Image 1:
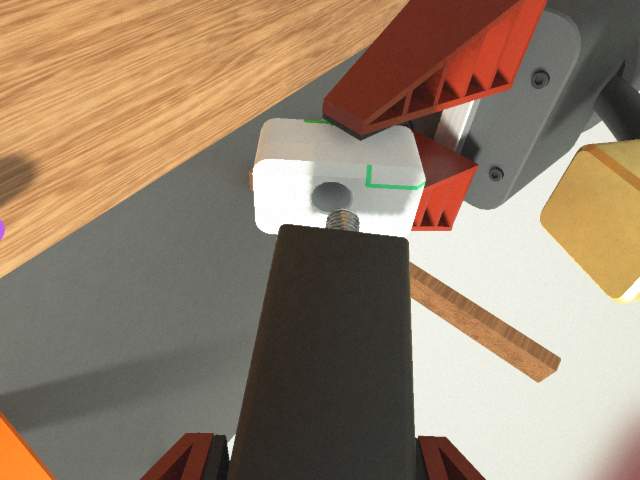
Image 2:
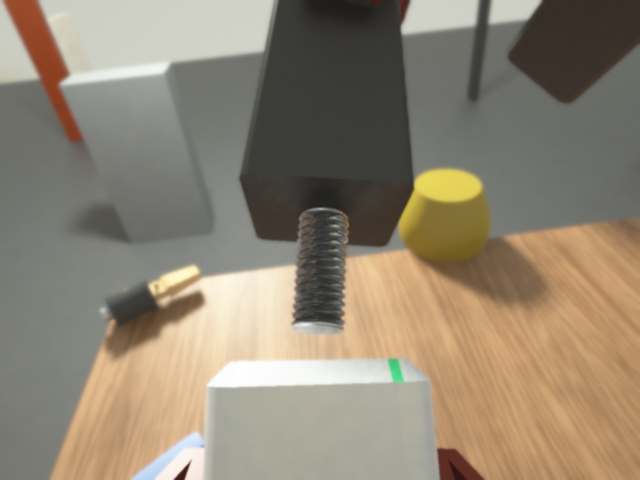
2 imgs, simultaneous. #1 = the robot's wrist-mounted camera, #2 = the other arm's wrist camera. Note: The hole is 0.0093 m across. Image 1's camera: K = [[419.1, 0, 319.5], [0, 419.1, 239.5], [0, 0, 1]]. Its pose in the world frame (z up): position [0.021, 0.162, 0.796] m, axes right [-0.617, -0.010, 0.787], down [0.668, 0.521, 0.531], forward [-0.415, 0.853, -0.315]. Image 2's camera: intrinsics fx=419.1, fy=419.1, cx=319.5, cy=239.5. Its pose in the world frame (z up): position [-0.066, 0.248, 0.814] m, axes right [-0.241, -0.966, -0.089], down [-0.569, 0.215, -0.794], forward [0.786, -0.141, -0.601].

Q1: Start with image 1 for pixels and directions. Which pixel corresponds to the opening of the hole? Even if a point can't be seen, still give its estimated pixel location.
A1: (331, 199)

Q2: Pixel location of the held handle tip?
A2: (343, 220)

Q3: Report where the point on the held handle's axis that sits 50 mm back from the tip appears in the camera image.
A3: (323, 437)

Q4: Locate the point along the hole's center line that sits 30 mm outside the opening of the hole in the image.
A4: (332, 304)

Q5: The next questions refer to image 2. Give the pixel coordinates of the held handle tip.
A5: (317, 330)

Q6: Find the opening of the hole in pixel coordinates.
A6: (337, 360)

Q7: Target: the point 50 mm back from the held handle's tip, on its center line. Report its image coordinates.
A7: (332, 62)

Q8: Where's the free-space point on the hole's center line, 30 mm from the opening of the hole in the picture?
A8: (330, 174)

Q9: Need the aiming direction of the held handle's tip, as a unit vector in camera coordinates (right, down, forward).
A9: [-0.06, 0.93, -0.37]

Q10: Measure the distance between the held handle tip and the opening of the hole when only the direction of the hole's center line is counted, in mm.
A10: 4.3 mm

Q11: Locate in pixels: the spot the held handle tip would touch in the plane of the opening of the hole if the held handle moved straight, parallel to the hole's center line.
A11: (318, 361)

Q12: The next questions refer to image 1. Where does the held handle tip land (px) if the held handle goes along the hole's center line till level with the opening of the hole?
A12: (342, 208)

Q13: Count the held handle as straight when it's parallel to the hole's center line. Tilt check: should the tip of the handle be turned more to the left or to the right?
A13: left

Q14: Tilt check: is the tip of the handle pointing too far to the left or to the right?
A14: right

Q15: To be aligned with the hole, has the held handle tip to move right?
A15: No

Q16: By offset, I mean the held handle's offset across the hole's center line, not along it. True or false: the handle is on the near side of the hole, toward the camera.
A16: False

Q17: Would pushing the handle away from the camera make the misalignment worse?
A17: Yes

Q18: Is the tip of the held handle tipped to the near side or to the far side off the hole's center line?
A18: Far side

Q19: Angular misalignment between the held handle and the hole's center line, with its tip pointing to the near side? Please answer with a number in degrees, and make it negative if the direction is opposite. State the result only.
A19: -5.3
